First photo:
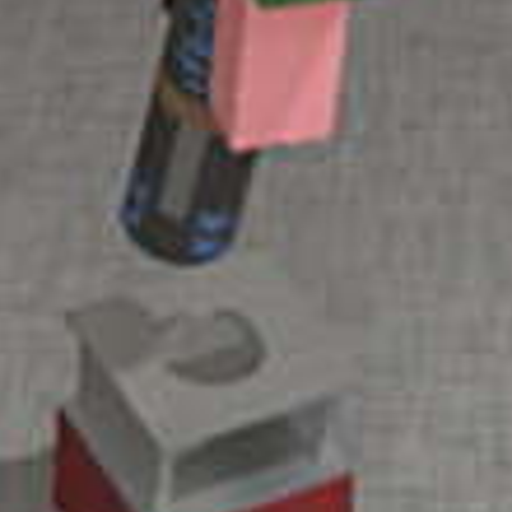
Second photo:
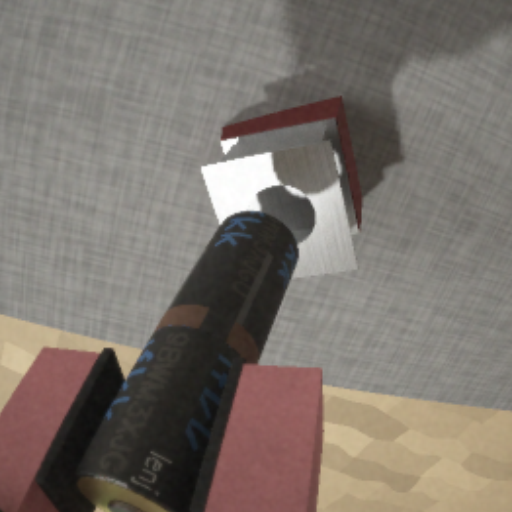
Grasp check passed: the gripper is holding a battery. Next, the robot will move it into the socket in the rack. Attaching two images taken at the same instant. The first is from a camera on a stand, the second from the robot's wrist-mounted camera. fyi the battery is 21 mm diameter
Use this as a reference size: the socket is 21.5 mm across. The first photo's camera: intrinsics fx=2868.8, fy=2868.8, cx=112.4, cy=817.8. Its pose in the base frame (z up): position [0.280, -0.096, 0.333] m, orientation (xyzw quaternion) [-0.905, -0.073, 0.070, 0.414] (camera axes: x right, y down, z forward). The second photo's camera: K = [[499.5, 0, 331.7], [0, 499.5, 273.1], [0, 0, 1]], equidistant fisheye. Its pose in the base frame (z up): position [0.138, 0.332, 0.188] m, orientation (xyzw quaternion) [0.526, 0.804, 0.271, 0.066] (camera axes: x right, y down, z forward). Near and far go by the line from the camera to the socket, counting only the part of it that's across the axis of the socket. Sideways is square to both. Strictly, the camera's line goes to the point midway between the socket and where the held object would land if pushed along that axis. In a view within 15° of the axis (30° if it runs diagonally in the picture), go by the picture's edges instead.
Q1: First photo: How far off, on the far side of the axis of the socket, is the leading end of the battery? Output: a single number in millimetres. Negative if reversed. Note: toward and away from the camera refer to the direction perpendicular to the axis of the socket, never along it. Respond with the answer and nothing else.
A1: -3.5

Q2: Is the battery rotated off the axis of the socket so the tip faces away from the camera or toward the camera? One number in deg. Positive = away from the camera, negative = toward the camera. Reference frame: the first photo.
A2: 5
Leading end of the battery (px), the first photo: (178, 223)
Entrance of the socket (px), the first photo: (209, 345)
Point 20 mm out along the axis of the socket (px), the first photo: (217, 266)
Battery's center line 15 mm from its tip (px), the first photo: (194, 165)
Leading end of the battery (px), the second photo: (257, 246)
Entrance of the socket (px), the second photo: (281, 217)
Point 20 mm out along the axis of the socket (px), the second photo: (270, 250)
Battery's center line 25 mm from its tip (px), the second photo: (222, 316)
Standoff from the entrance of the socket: 32.3 mm
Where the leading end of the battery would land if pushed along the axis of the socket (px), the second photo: (278, 191)
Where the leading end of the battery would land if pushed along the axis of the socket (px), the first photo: (167, 354)
